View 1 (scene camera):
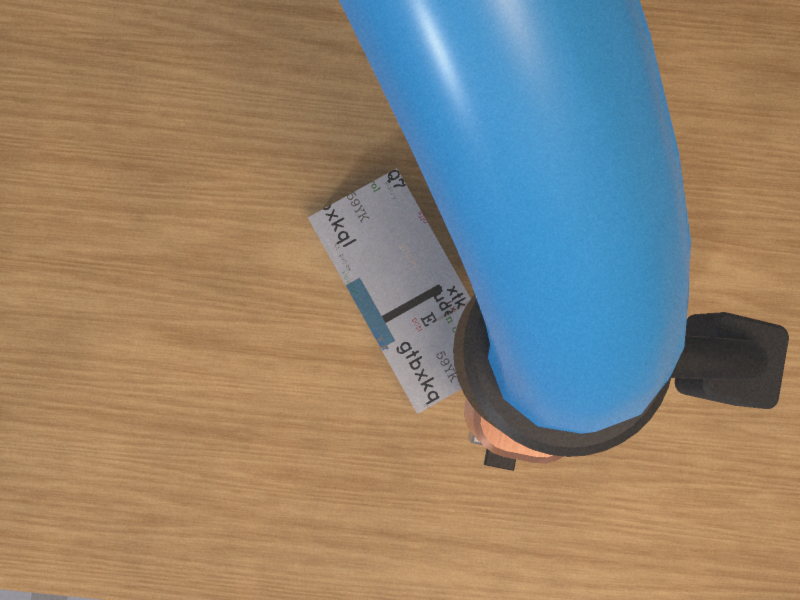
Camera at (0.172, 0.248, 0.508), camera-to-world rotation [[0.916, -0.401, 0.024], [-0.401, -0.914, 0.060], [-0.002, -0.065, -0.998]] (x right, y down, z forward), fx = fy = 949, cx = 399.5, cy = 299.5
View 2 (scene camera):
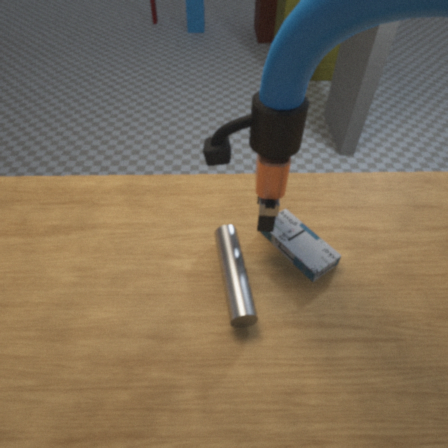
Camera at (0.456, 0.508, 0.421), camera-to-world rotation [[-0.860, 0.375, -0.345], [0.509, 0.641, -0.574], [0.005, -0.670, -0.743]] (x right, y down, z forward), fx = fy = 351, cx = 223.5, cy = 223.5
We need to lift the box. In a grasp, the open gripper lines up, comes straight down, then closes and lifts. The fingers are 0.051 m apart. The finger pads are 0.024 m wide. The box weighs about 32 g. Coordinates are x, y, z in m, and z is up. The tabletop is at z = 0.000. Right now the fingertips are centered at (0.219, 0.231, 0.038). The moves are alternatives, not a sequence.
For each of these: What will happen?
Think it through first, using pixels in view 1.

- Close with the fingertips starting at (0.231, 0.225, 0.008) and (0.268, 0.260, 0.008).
Open fingertips: (521, 355) and (560, 267)
Their height above the table: 0.008 m
Way in: a finger hits the solid steel rod at (589, 266).
Answer: A finger hits the solid steel rod on the way in.

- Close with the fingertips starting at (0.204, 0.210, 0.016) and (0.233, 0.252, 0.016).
Open fingertips: (488, 403) and (507, 306)
Their height above the table: 0.016 m
Way in: clear.
The fingers overlap it by 0.005 m from their tips.
They meet a corner or a slope.
That's too steep for friction to hold.
Answer: It slips out as the fingers close.
